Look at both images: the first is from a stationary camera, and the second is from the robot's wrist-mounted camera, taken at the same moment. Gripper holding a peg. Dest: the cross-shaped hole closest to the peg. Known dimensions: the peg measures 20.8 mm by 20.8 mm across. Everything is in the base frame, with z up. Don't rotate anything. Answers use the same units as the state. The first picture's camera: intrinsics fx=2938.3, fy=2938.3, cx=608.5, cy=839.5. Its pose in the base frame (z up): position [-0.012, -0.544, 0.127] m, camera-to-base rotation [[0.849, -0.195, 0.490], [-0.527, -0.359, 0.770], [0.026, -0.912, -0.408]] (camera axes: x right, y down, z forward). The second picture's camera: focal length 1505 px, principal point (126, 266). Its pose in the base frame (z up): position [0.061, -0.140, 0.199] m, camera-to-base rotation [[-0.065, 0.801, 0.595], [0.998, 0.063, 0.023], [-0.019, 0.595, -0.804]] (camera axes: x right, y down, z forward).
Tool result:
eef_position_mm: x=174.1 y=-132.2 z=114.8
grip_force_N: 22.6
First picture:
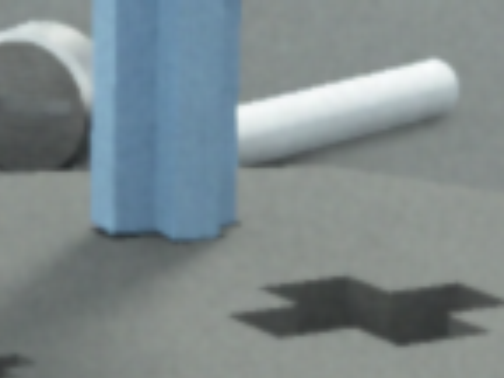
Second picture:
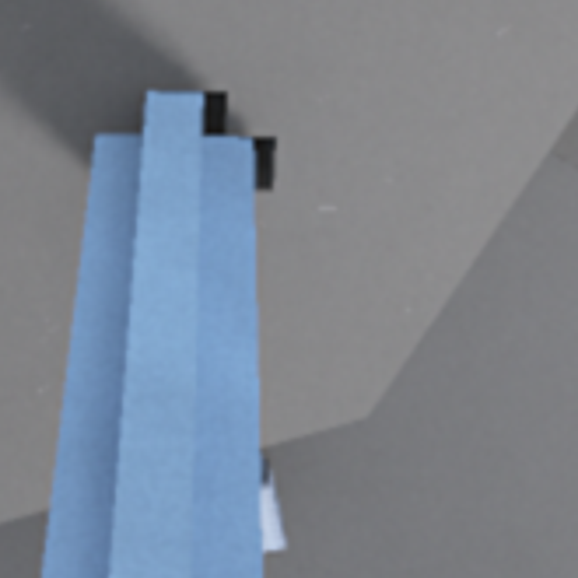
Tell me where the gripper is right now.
x=174.1 y=-132.2 z=114.8

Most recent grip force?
22.6 N

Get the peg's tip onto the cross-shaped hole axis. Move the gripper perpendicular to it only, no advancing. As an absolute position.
x=175.7 y=-129.6 z=114.8

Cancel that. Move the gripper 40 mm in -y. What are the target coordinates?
x=174.1 y=-172.2 z=114.8
